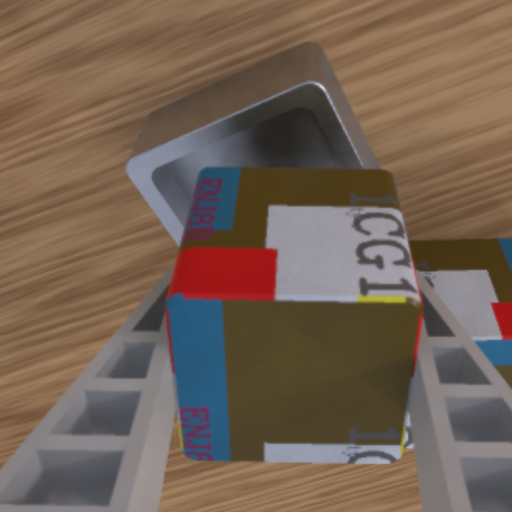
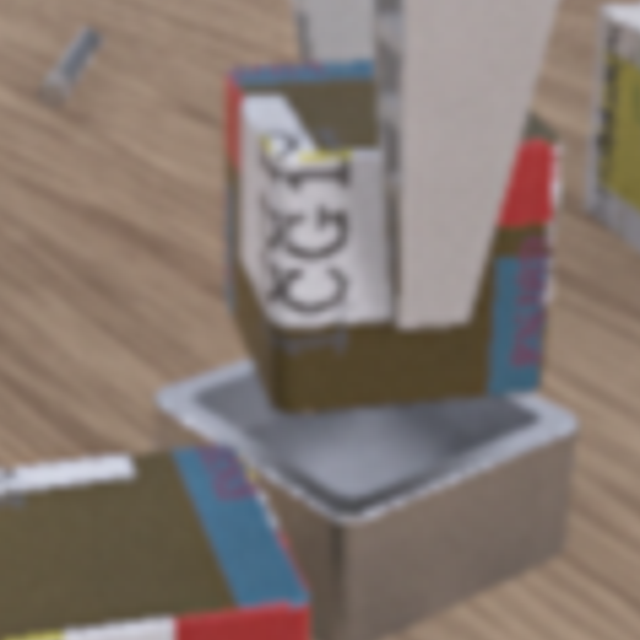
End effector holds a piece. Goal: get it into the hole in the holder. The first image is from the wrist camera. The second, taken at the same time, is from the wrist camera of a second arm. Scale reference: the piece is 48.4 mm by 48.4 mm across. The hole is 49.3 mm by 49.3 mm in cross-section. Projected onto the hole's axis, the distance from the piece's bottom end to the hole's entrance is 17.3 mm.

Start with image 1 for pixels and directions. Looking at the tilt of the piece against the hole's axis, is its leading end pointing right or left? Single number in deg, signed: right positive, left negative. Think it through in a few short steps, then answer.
Leading end at [295, 246]
30 mm back along its center line: [293, 328]
If it were straight, that would be at [293, 328]
The difference has a component of 0.0 px left
At about 4.49 px/mm, that's 0.0 / 4.49 = 0.0 mm
Its back end leans asin(0.0 / 30) = 0° that way
So: 0

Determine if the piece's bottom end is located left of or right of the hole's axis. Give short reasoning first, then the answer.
Leading end at [295, 246], hole at [266, 207]
Gap along the axis ≈ 17.3 mm
Pushed straight in, it lands at [295, 208]
Its miss has a component of 29.0 px right
Scale that way ≈ 3.55 px/mm
Offset = 29.0 / 3.55 = 8.2 mm
So: right

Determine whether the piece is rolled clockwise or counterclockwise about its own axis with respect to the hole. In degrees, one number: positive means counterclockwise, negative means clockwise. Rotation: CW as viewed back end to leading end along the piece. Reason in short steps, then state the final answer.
Across its leading end, its midline runs from [205, 244] to [385, 247]
Matched to the hole, that would run from [216, 275] to [378, 214]
So it's rolled about 27° clockwise
So: -27
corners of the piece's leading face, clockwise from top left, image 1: [199, 167], [392, 170], [378, 314], [209, 311]
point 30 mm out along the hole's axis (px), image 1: [261, 276]
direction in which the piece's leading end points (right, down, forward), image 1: [0.01, -0.52, 0.86]
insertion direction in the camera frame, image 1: [0.01, -0.52, 0.86]
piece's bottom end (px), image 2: [378, 344]
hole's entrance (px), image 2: [365, 407]
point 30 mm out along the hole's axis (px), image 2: [369, 263]
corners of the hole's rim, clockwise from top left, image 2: [183, 396], [377, 328], [548, 419], [349, 501]
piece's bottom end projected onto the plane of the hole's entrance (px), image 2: [375, 427]

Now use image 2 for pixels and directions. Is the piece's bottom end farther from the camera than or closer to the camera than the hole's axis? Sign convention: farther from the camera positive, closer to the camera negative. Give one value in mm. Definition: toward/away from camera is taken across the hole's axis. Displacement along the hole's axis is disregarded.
-7.9

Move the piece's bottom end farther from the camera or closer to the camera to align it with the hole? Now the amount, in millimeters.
farther, 7.9 mm
